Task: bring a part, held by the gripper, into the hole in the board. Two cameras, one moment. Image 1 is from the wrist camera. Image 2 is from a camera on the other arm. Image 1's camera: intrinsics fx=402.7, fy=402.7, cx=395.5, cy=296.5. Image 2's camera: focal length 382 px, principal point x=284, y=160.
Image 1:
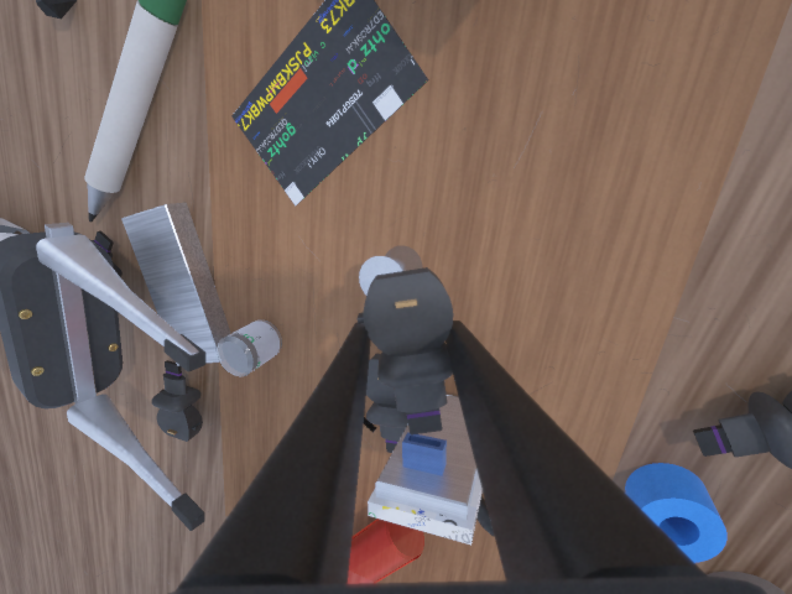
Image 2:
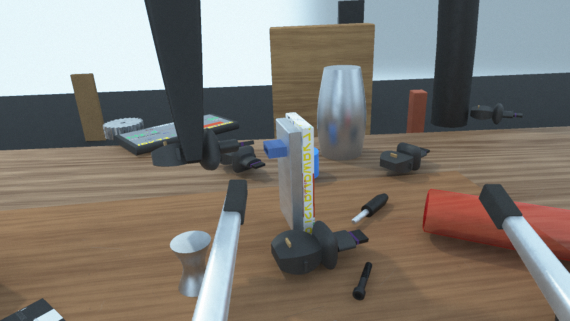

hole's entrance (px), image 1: x=424, y=441
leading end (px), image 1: x=426, y=431
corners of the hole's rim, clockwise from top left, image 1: x=410, y=435, x=441, y=441, x=439, y=447, x=407, y=440
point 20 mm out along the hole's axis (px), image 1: x=424, y=391
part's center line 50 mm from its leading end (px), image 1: x=404, y=288
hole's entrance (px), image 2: x=265, y=149
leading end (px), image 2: x=251, y=142
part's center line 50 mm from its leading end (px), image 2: x=161, y=157
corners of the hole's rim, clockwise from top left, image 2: x=263, y=144, x=267, y=150, x=268, y=155, x=264, y=149
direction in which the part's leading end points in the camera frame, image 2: [0.92, -0.17, 0.35]
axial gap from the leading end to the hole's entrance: 8 mm
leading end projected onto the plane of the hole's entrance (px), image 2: x=264, y=141
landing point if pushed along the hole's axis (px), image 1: x=425, y=450
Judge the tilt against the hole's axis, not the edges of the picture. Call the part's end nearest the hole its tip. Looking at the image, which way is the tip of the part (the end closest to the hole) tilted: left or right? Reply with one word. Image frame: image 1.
right
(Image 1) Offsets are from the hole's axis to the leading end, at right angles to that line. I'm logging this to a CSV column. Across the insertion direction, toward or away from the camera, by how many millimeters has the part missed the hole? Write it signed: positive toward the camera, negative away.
5
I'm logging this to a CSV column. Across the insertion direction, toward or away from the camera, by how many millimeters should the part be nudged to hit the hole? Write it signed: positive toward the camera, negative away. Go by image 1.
-5
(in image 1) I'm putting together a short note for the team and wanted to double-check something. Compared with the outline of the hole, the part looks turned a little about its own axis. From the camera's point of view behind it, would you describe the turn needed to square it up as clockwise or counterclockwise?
Clockwise
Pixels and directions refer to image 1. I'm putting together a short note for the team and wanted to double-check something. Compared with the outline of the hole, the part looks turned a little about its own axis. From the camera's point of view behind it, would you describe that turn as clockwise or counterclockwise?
Counterclockwise
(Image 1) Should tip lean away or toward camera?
away
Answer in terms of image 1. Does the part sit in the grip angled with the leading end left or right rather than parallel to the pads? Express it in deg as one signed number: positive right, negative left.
8
